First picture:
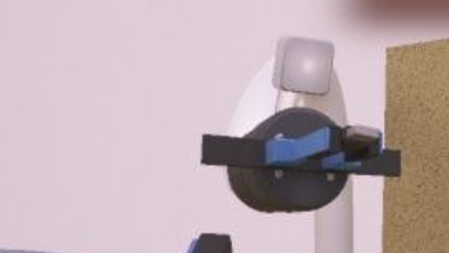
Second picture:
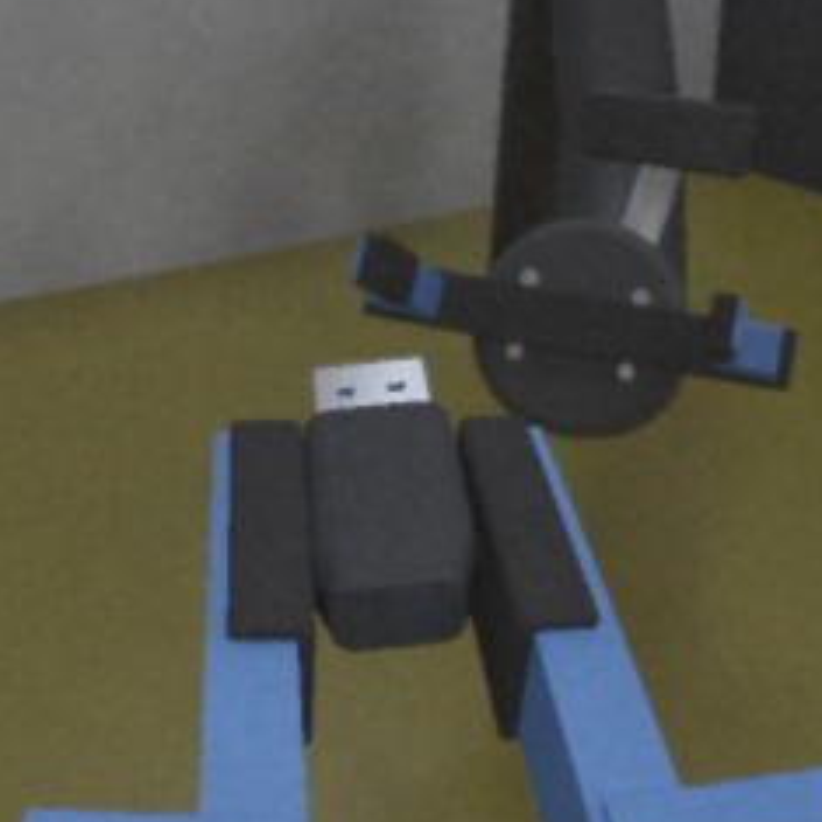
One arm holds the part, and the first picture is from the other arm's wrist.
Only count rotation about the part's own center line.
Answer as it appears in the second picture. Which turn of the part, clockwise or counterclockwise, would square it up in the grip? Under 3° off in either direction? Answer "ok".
Clockwise
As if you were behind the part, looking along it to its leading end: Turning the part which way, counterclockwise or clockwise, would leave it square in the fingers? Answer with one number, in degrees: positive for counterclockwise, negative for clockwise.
-7
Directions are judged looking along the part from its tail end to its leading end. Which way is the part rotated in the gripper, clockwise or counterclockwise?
Counterclockwise
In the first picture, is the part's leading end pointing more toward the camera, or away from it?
Toward
